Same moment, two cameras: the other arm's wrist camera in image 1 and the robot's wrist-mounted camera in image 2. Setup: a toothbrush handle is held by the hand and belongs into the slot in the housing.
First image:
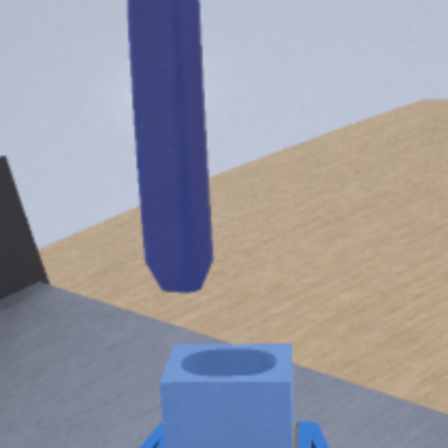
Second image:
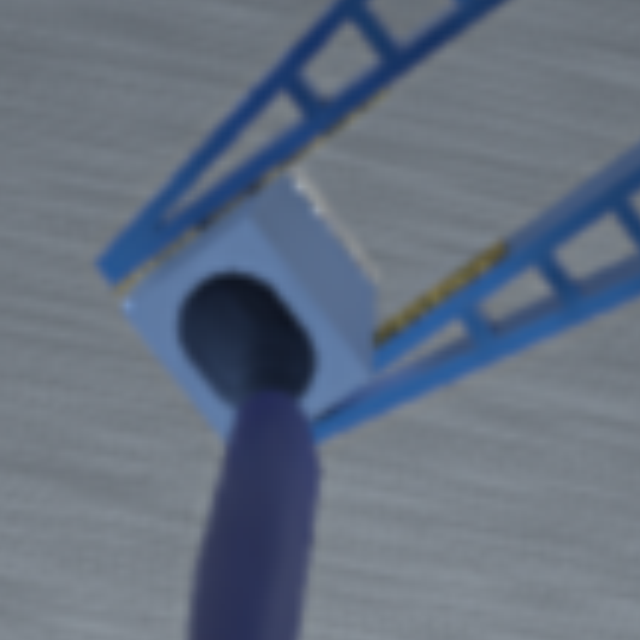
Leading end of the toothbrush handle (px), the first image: [181, 288]
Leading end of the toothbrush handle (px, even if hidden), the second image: [280, 434]
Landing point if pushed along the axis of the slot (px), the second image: [286, 401]
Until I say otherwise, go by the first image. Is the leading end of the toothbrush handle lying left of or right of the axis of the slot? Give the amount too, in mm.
5.9 mm left
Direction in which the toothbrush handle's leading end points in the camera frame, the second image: [0.06, -0.37, 0.93]
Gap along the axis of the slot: 10.6 mm
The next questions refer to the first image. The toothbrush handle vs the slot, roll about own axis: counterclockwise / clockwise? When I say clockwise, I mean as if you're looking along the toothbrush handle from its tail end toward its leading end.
Clockwise
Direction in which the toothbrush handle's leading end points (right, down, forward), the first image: [0.03, 0.92, 0.40]
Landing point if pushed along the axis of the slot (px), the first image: [186, 361]
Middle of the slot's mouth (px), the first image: [228, 362]
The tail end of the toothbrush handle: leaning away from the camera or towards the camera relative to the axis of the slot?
Away
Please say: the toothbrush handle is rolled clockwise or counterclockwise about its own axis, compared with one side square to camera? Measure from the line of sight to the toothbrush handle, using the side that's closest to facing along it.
Clockwise
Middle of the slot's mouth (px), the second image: [246, 343]
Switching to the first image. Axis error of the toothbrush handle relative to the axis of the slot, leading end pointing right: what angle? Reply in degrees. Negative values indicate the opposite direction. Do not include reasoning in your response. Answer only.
1
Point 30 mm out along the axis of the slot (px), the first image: [220, 143]
